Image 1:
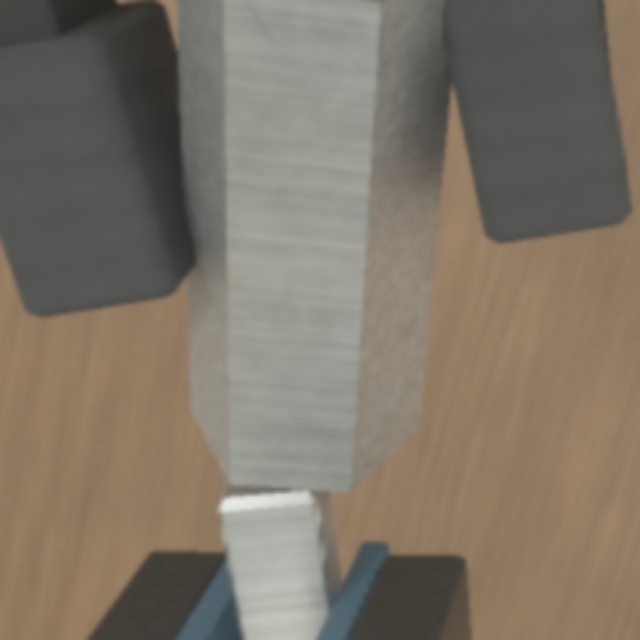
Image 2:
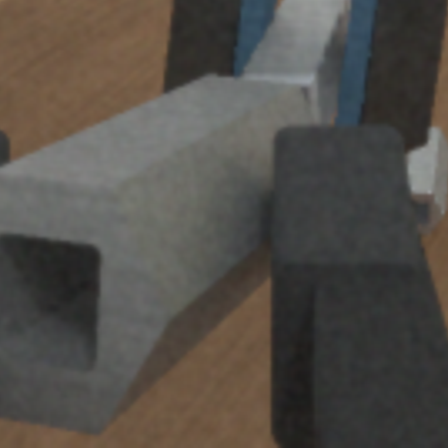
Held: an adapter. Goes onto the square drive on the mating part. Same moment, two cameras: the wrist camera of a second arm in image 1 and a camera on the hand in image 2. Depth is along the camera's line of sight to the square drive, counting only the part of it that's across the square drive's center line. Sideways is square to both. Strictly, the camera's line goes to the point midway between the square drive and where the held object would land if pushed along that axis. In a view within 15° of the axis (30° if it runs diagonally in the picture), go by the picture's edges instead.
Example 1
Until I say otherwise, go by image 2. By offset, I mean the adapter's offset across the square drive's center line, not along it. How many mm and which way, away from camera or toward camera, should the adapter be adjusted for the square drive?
4 mm toward the camera.
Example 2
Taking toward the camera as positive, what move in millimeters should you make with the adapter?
4 mm
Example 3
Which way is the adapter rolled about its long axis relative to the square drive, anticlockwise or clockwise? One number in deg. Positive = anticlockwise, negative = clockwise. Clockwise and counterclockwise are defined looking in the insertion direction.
-4
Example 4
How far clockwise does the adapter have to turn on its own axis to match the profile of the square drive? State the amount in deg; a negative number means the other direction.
-4
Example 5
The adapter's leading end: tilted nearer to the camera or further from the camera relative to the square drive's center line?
further
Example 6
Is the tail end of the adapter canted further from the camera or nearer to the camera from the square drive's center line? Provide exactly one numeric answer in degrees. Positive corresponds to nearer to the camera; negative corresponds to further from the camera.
4
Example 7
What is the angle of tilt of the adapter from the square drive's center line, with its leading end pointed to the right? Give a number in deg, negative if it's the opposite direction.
12
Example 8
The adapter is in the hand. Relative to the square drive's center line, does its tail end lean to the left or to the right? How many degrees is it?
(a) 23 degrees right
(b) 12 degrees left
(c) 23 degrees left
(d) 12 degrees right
b
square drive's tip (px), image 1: [271, 470]
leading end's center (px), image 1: [306, 421]
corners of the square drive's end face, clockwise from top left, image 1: [234, 450], [315, 443], [309, 491], [224, 499]
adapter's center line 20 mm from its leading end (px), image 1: [314, 183]
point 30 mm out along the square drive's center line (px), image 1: [204, 45]
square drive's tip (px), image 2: [278, 117]
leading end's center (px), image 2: [250, 164]
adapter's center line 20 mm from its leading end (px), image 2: [153, 228]
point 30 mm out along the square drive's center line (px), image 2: [200, 292]
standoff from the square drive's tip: 2 mm
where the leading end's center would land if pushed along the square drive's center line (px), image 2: [253, 156]
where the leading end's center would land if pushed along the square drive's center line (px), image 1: [309, 440]
